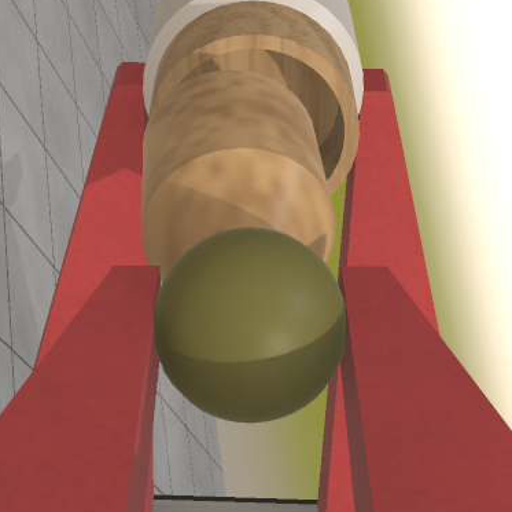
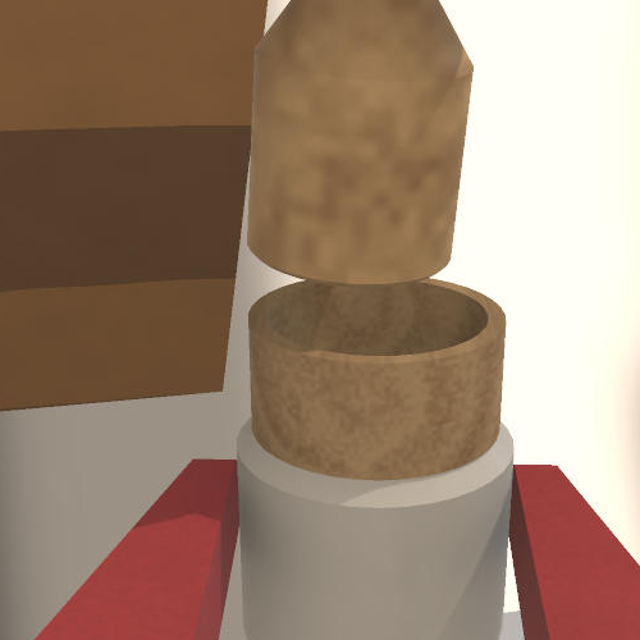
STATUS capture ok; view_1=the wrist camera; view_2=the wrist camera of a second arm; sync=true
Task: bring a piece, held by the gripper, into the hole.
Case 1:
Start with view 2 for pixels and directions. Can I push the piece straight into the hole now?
No. Tilt the piece's rear end 4.1° left and 2.8° to the far side, pivoting on its leading end. Shift the piece 3 mm right and 1 mm to the near side. Then slide it straight in.

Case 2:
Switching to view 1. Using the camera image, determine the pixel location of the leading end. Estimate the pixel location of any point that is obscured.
(229,146)

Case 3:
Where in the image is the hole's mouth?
(253,134)

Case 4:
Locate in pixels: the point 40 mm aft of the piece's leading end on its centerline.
(255,376)

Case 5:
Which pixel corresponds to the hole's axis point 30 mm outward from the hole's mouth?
(253,271)

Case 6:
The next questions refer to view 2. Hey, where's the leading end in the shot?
(349,251)

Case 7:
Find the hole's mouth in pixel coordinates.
(377,313)

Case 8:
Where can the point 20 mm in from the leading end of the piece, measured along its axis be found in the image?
(366,31)

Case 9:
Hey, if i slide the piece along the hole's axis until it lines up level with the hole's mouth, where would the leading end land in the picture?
(348,309)

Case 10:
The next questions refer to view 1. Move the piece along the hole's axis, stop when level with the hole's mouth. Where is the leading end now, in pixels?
(229,124)

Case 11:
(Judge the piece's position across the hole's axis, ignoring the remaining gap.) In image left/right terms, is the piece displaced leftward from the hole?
Yes

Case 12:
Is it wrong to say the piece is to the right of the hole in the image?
Yes
